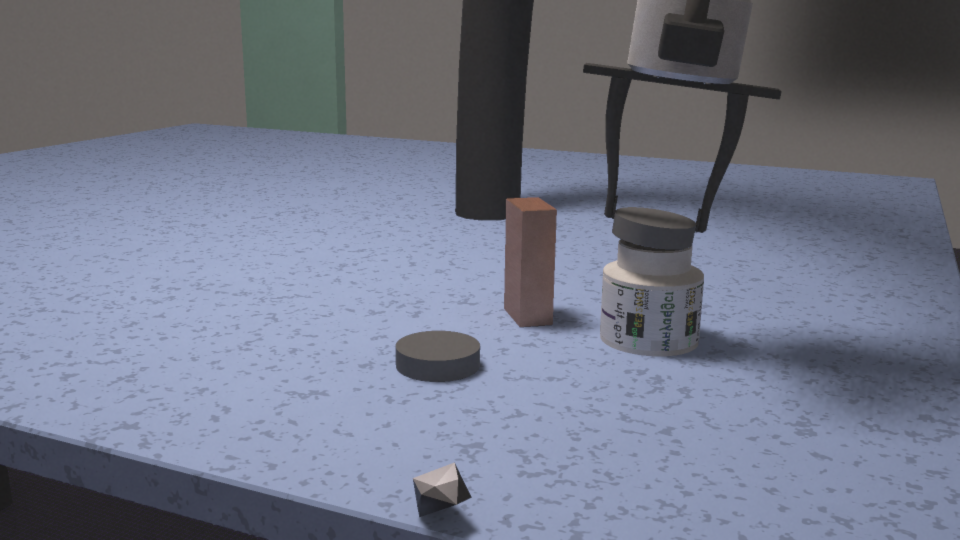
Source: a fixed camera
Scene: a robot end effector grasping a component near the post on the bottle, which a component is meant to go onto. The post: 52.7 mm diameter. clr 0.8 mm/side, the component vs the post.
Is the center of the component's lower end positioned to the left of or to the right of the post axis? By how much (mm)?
2.7 mm left

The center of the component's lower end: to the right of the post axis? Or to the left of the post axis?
left
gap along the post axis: 4.6 mm
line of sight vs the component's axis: 77°
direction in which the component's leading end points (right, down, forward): [-0.12, 0.95, 0.29]
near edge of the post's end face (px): [654, 250]
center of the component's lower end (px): [651, 237]
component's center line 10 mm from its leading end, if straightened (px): [652, 224]
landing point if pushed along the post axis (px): [651, 244]
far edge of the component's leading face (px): [652, 228]

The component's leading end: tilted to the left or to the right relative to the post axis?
left

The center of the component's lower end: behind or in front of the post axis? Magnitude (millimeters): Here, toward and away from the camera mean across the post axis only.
Can't tell exactly from this view: probably between 8.0 mm in front and 5.0 mm behind. A closer look or another angle would help.
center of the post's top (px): [655, 242]
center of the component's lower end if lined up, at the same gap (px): [655, 236]
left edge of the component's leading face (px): [611, 231]
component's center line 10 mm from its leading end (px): [654, 224]
